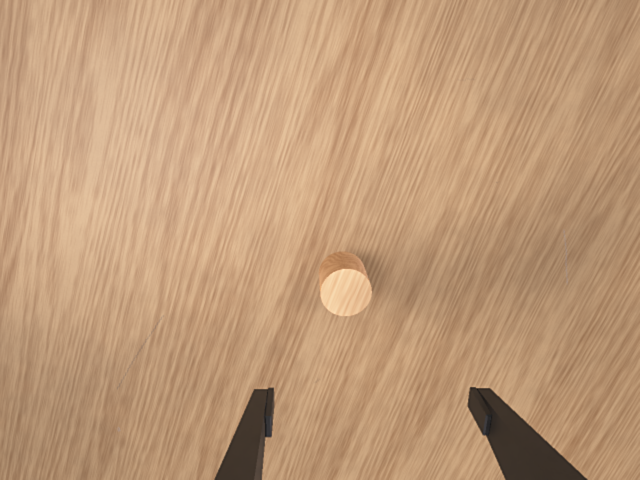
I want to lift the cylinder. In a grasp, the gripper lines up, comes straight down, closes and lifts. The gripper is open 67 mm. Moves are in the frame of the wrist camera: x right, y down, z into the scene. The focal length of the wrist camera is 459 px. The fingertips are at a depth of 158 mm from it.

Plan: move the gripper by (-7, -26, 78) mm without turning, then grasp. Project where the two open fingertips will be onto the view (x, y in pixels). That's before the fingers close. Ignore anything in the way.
(275, 294) and (405, 294)

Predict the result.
The fingers miss it, and close on air.
